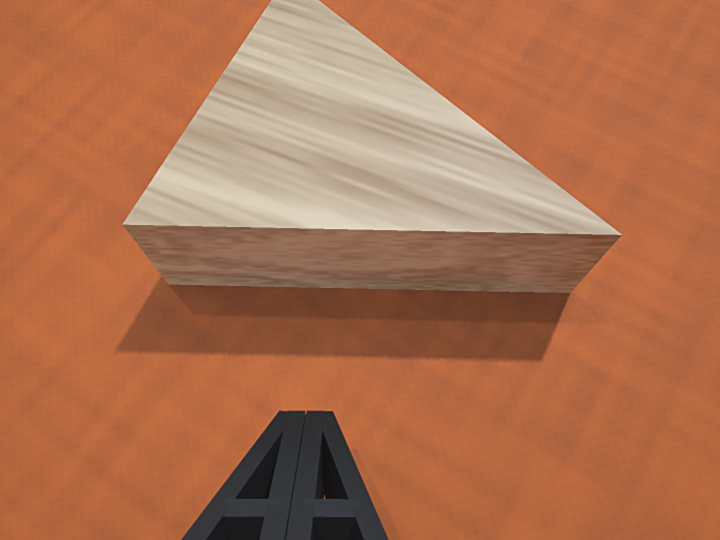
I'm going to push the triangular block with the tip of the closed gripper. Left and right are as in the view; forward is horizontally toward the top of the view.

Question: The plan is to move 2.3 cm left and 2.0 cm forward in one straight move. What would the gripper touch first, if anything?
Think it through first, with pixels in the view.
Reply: Path of the gripper's tip: (307, 440) to (198, 341)
Height above the table: 1.2 cm to 1.2 cm
Nothing is in the way.
Answer: Nothing
